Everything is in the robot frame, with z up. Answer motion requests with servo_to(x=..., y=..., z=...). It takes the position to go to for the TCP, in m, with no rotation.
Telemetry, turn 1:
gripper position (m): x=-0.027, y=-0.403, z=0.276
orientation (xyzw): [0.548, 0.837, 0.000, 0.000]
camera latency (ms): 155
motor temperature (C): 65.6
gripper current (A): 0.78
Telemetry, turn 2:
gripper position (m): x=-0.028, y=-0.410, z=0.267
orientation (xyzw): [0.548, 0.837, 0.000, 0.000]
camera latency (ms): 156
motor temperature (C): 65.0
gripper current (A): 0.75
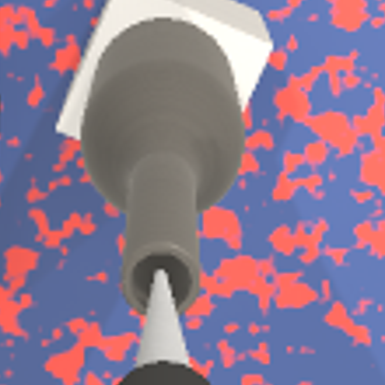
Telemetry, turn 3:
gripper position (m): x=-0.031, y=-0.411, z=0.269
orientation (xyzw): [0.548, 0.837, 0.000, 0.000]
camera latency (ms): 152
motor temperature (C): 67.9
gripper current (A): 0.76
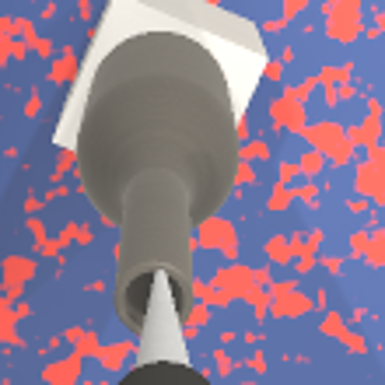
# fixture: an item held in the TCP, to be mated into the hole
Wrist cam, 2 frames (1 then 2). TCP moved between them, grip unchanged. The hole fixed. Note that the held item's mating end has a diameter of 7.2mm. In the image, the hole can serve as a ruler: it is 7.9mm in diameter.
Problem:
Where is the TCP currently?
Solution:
x=-0.031, y=-0.411, z=0.269

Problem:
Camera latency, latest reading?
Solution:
152 ms
